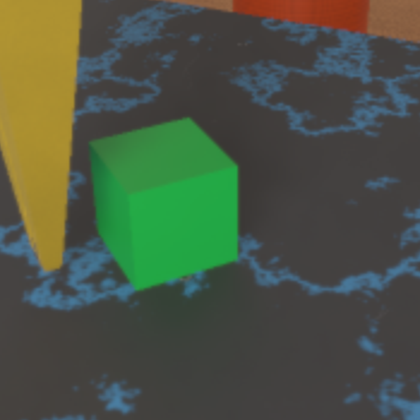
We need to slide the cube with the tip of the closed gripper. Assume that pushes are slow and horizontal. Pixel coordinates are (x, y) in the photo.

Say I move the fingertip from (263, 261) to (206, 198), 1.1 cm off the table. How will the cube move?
It slides, and turns counterclockwise by about 45° (seen from above).
